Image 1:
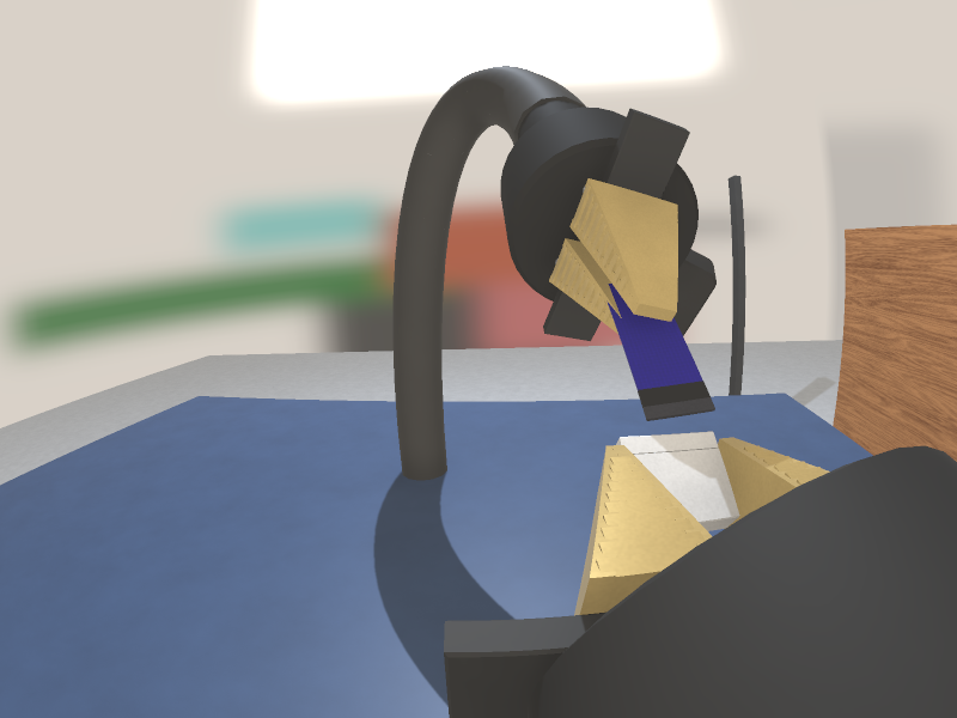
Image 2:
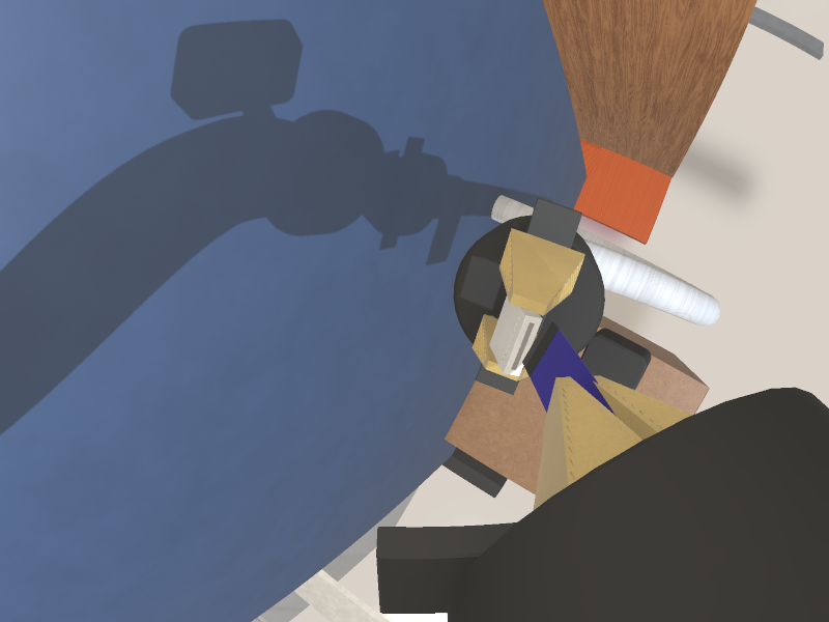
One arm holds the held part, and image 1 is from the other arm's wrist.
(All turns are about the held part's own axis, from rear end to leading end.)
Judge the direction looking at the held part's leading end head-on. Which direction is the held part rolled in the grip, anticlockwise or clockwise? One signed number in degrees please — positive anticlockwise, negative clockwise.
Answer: 20.5

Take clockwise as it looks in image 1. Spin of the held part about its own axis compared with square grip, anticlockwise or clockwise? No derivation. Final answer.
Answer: anticlockwise

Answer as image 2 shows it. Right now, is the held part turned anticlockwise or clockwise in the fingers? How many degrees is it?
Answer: clockwise, 20.5°

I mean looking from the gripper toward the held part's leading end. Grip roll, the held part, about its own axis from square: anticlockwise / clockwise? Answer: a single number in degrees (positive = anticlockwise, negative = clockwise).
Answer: -20.5
